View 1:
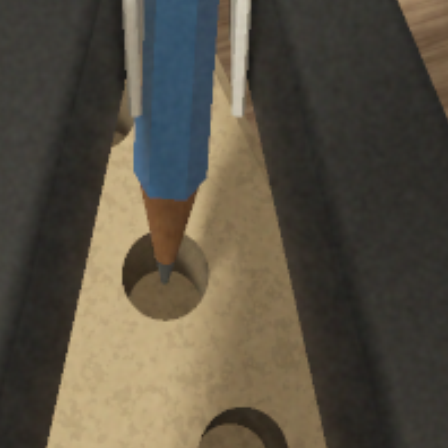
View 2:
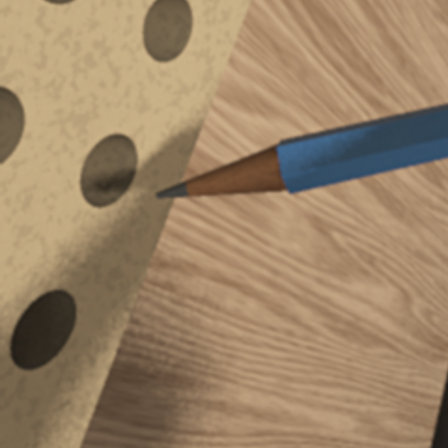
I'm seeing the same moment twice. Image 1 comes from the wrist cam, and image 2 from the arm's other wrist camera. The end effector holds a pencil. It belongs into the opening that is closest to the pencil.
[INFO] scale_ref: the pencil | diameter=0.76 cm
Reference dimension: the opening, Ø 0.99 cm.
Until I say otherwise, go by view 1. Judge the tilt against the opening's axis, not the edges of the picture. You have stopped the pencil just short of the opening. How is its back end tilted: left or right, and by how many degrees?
Right, 1.5°
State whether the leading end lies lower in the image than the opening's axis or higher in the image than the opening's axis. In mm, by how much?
lower, 2.0 mm
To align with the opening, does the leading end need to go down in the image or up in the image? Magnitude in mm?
up, 2.0 mm
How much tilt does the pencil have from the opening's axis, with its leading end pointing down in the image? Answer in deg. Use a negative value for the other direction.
31.8
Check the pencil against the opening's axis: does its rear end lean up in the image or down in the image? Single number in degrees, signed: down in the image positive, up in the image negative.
-31.8
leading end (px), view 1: (164, 281)
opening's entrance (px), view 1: (165, 274)
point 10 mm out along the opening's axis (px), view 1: (165, 259)
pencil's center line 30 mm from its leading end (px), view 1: (175, 69)
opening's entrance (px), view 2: (110, 170)
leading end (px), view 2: (156, 195)
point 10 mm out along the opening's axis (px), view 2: (175, 185)
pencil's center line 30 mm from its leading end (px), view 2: (392, 142)
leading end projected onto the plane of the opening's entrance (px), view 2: (99, 182)
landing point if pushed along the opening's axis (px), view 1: (164, 293)
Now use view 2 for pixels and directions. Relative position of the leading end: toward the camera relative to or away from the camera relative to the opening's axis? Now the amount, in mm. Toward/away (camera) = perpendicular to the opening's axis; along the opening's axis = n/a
toward, 1.0 mm
